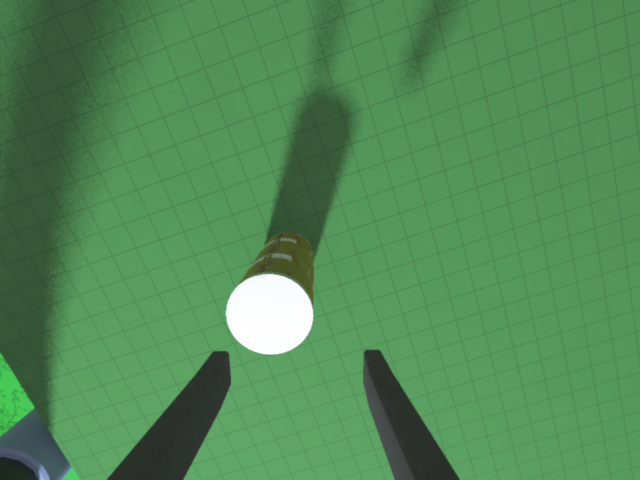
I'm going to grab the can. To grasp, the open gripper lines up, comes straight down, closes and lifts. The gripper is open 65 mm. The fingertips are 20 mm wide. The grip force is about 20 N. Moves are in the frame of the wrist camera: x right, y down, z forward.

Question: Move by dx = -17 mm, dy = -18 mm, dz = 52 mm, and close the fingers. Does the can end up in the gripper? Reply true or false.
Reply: true

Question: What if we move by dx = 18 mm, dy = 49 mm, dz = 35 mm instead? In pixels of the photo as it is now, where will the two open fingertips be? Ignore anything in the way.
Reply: (276, 427) and (384, 426)

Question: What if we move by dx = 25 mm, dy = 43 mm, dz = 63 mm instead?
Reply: (292, 394) and (386, 393)

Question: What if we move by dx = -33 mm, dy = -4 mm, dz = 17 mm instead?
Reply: (177, 349) and (298, 347)

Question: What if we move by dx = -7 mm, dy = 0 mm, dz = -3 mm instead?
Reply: (214, 371) and (350, 370)
